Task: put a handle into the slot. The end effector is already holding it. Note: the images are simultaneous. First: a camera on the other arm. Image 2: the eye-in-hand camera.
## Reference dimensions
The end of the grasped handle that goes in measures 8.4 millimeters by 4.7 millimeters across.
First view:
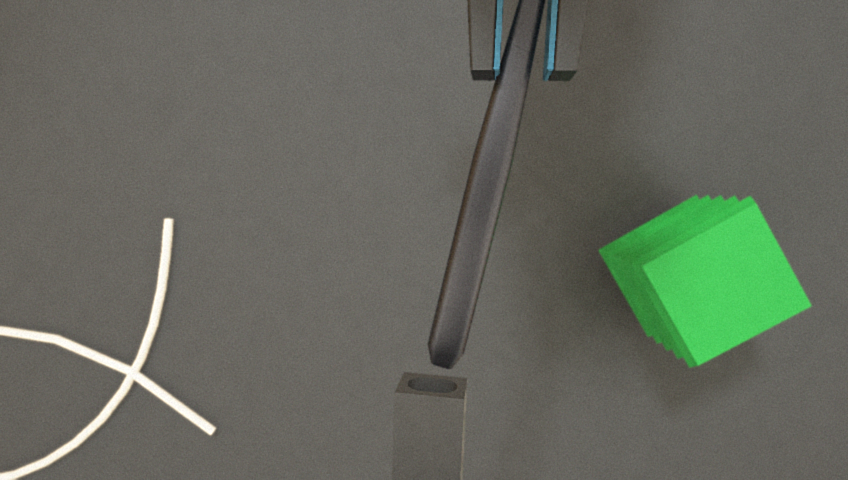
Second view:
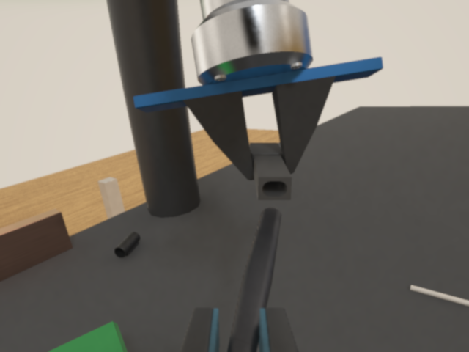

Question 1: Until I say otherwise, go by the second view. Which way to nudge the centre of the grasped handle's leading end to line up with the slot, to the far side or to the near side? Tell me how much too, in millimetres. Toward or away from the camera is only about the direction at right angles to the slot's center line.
8.7 mm to the near side

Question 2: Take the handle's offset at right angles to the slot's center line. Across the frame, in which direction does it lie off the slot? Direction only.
left

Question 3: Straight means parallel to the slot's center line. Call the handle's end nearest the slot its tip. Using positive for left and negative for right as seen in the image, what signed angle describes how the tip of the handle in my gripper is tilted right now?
-11°

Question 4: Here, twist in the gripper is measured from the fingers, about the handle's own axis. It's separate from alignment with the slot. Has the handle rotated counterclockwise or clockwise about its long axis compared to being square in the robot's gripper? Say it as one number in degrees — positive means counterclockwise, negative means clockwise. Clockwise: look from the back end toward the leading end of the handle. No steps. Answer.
0
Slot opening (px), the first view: (432, 384)
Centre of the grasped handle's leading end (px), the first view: (441, 364)
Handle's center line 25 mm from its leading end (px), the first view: (468, 257)
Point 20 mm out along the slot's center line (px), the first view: (436, 289)
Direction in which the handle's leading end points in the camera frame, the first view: [-0.23, 0.96, 0.14]
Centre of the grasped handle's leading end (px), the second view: (272, 210)
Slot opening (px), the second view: (274, 188)
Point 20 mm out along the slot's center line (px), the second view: (280, 208)
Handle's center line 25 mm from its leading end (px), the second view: (265, 240)
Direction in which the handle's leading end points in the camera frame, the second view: [0.19, -0.32, 0.93]
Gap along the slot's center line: 0.6 mm
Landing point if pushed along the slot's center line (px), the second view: (272, 209)
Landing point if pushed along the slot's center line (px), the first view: (441, 367)
